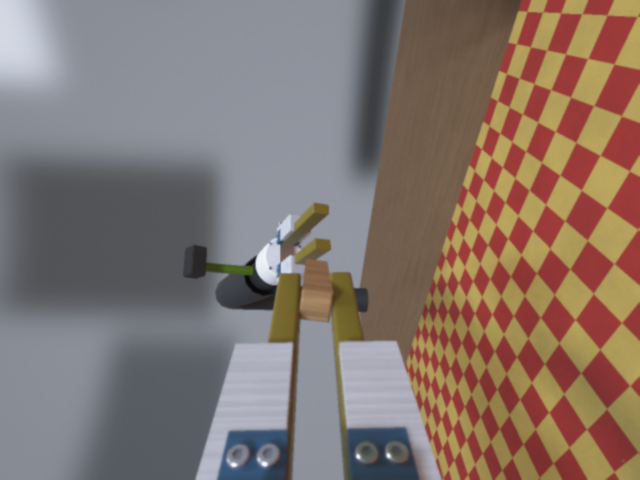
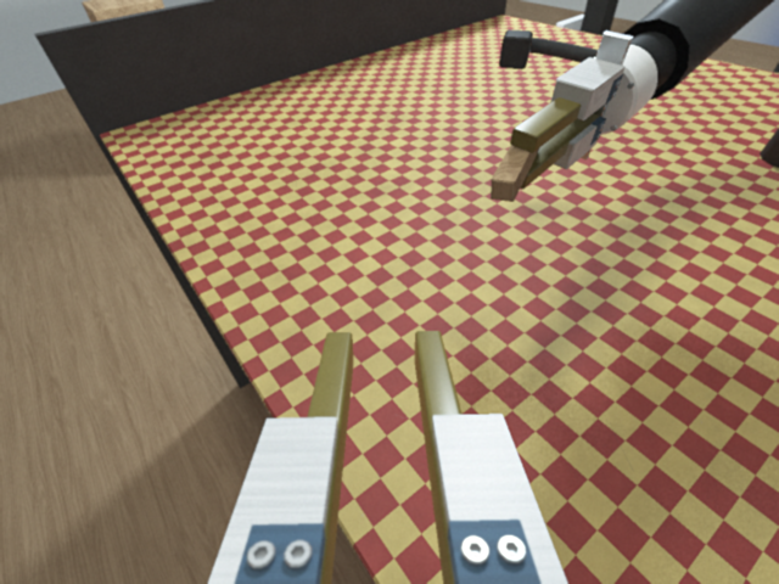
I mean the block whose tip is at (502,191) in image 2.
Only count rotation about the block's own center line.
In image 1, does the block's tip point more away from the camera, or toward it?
away
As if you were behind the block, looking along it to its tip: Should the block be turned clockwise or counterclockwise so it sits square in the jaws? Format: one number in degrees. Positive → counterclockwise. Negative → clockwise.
8
